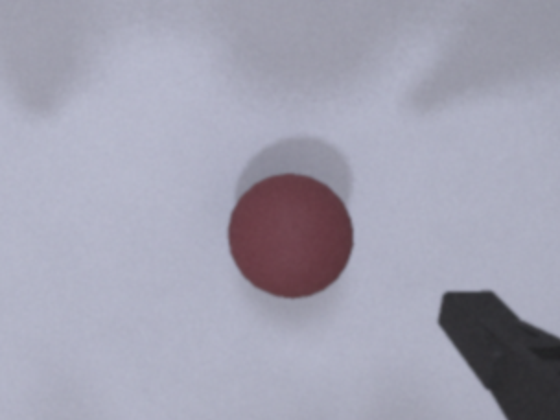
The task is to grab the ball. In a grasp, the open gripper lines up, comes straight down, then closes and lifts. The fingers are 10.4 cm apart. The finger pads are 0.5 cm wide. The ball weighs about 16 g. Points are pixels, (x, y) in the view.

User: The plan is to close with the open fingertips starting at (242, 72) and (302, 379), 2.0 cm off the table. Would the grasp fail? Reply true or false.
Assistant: false
